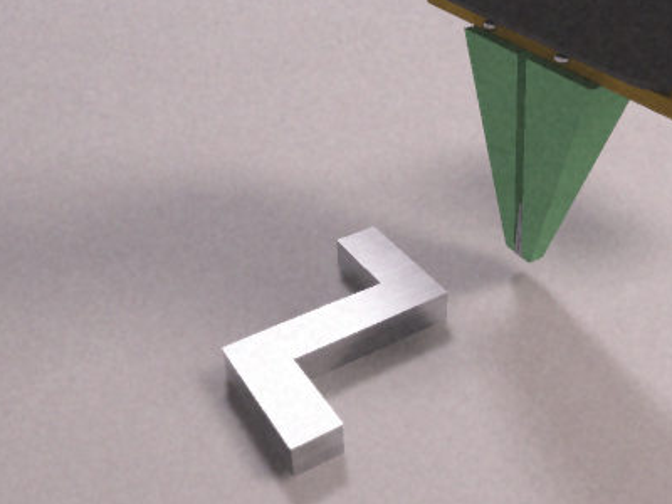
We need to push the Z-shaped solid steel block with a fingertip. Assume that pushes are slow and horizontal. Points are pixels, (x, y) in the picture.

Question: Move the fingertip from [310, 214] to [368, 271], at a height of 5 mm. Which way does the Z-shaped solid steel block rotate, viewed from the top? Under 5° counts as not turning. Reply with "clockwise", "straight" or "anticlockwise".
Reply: clockwise
